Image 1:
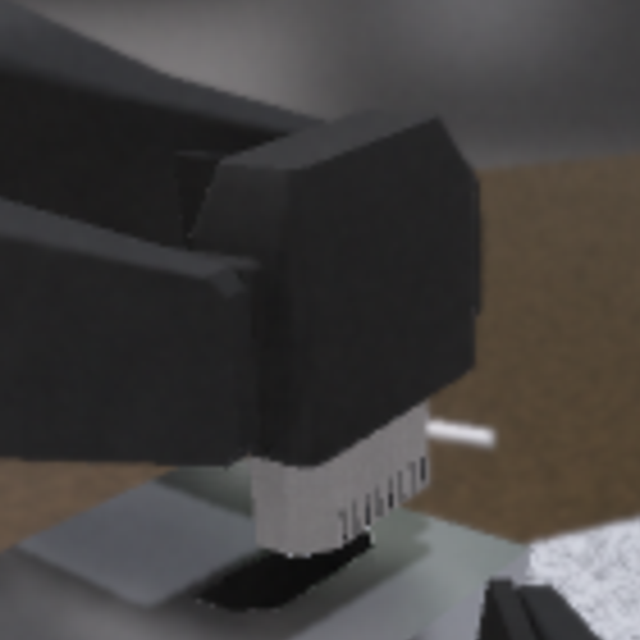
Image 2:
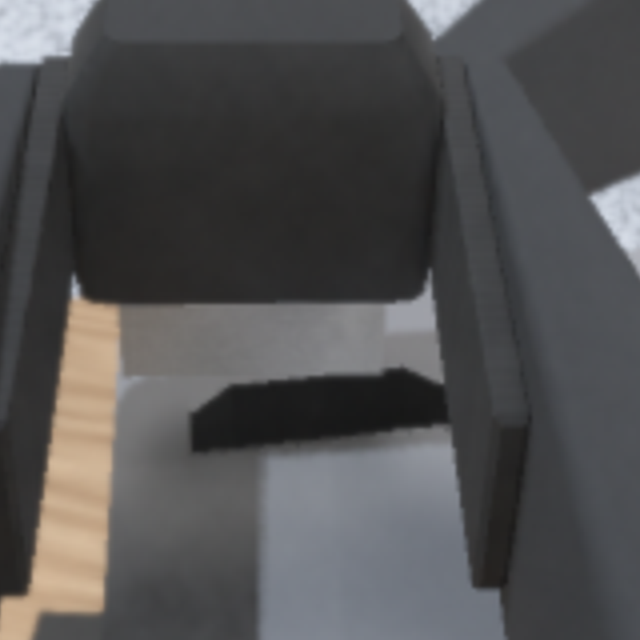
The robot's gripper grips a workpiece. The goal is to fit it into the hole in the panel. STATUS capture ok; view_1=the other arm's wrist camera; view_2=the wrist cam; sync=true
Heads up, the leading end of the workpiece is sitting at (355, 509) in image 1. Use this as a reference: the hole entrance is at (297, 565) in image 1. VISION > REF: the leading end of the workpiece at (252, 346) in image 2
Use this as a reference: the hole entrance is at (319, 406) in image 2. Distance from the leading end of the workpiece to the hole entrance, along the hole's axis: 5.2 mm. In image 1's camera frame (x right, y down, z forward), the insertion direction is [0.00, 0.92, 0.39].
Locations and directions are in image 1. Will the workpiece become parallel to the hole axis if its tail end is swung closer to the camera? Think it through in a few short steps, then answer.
If it were straight, the workpiece would be seen about 65° from end-on
It's seen about 63° from end-on
Its tail end leans 65 - 63 = 2° closer to the camera, so its tip points farther from the camera
Answer: no

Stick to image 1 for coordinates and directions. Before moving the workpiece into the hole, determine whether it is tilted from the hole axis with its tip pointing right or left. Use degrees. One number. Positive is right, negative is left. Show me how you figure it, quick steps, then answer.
Tip at (355, 509)
30 mm back along its center line: (338, 224)
If it were straight, that would be at (371, 220)
The difference has a component of 32.8 px left
At about 10.7 px/mm, that's 32.8 / 10.7 = 3.1 mm
Its tail end leans asin(3.1 / 30) = 6° that way, so its tip points right
Answer: 6

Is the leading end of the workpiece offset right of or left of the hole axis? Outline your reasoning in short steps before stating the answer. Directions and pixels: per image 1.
Tip at (355, 509), hole at (297, 565)
Gap along the axis ≈ 5.2 mm
Pushed straight in, it lands at (353, 554)
Its miss has a component of 55.0 px right
Scale that way ≈ 9.71 px/mm
Offset = 55.0 / 9.71 = 5.7 mm
Answer: right

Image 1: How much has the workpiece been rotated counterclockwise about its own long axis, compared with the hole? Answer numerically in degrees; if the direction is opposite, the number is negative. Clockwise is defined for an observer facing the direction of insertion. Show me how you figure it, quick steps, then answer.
Across its tip, its midline runs from (327, 501) to (385, 517)
Matched to the hole, that would run from (326, 501) to (386, 516)
So it's rolled about 2° clockwise
Answer: -2

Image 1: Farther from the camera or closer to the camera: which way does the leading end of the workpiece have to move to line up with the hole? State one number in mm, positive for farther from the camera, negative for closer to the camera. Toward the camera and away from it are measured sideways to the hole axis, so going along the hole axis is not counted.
-3.0

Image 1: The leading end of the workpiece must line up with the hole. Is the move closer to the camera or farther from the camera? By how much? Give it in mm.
closer, 3.0 mm

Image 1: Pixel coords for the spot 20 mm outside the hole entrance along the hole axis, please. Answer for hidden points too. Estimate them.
(304, 381)

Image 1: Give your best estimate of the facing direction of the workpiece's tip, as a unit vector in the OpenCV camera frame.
[0.11, 0.91, 0.41]

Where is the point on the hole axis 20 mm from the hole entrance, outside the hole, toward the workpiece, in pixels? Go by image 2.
(304, 237)

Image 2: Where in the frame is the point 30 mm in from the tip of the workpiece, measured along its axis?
(253, 87)

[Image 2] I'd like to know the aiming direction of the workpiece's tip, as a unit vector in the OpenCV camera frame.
[-0.03, 0.85, 0.52]

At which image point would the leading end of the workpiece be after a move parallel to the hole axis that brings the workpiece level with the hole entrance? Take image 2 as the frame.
(257, 388)

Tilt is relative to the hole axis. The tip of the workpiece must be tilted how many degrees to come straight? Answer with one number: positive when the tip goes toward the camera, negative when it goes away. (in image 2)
+4°

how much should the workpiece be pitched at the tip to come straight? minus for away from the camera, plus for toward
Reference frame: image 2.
+4°
